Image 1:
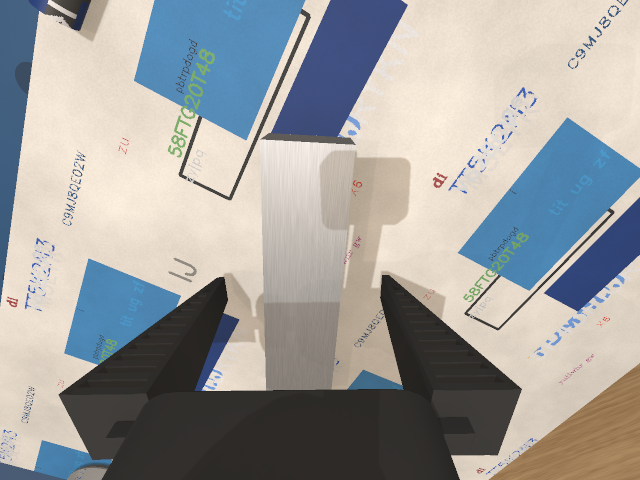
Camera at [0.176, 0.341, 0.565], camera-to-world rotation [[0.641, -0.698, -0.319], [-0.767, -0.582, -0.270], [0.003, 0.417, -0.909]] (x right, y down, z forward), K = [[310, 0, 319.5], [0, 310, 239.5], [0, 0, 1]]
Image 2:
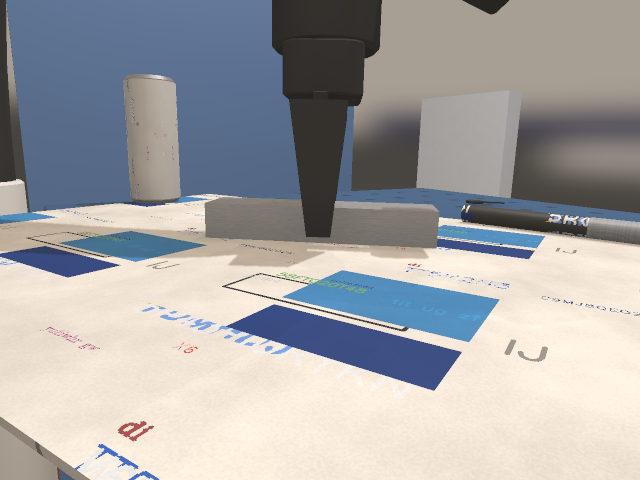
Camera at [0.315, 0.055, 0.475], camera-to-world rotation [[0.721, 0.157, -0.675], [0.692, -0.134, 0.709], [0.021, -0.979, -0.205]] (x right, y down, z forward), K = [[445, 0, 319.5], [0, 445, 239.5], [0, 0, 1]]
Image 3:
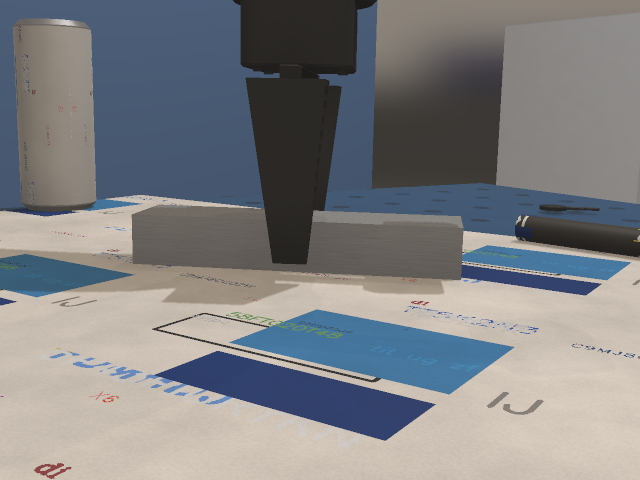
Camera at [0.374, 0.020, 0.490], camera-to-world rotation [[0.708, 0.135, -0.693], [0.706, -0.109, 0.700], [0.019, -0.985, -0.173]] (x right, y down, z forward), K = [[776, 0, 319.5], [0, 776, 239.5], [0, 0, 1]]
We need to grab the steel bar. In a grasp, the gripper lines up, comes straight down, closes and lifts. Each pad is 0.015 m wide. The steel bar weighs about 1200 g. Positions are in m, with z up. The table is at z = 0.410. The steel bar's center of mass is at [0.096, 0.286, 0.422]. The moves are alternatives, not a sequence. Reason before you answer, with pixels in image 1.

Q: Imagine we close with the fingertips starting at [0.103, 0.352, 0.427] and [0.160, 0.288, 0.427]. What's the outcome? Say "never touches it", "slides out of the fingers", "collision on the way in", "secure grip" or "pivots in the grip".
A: Open fingertips: [201, 211] and [385, 206]
Their height above the table: 0.017 m
Way in: clear.
The fingers overlap it by 0.007 m from their tips.
Width at the pads: 0.039 m
Once gripped, the pads press on it head-on.
Weight: about 1200 g
Center of mass: [303, 291], 0.049 m horizontally from the middle of where it's gripped
That's more twist than the pads can resist.
Answer: pivots in the grip

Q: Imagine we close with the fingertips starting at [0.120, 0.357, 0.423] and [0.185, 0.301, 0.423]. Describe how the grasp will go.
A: Open fingertips: [214, 175] and [401, 144]
Their height above the table: 0.013 m
Way in: clear.
The fingers overlap it by 0.012 m from their tips.
Width at the pads: 0.042 m
Once gripped, the pads press on it about 5° from head-on.
Weight: about 1200 g
Center of mass: [303, 291], 0.072 m horizontally from the middle of where it's gripped
That's more twist than the pads can resist.
Answer: It swings in the fingers, since they grip too far from its center of mass.
